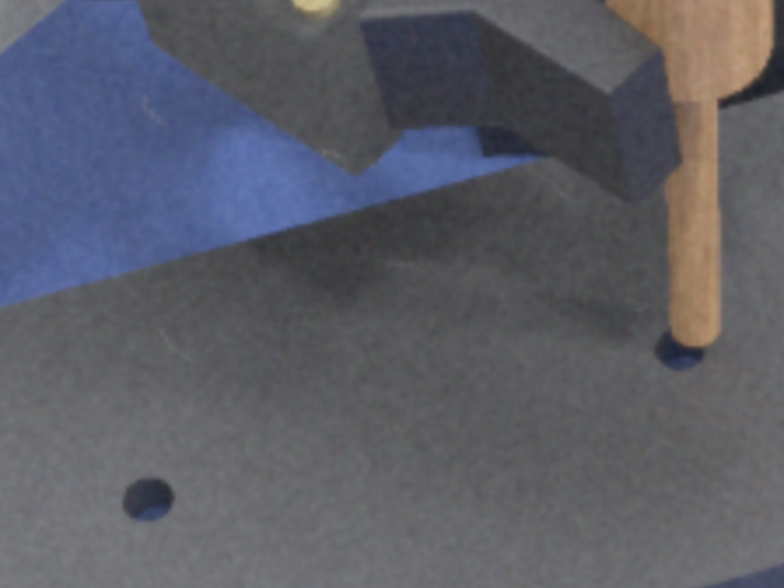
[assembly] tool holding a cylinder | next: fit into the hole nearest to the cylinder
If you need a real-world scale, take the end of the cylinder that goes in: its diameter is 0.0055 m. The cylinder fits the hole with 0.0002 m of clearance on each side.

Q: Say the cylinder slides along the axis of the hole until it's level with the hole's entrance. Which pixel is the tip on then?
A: (696, 334)

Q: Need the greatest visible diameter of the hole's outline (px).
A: 51 px

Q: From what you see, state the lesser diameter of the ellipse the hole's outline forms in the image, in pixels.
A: 43 px

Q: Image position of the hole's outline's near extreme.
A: (683, 370)

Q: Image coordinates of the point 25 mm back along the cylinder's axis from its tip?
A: (692, 189)

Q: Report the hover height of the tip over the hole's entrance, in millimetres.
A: 1.5 mm

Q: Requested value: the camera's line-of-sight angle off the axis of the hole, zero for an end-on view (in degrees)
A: 33°

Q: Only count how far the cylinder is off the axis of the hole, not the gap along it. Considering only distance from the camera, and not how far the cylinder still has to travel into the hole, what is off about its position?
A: It is too far from the camera

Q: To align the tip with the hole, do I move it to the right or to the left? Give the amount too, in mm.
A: left, 2.0 mm

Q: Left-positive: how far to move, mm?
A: 2.0 mm

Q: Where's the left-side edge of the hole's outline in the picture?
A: (655, 352)

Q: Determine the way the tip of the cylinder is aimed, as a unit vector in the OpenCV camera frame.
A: [-0.07, 0.49, 0.87]

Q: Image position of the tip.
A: (695, 327)

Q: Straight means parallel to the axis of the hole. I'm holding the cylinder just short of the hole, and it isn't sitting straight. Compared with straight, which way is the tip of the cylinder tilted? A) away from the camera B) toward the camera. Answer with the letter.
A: B

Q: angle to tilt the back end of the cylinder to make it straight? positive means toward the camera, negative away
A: +3°

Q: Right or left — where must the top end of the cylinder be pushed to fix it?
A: It must be pushed to the left.

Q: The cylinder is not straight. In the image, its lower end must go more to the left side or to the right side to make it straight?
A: right

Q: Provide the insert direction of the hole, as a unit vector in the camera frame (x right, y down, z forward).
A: [-0.01, 0.43, 0.90]

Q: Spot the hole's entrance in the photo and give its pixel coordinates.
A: (680, 348)

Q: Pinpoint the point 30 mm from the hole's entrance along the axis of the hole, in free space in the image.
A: (658, 198)

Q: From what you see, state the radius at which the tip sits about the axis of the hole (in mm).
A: 2.6 mm
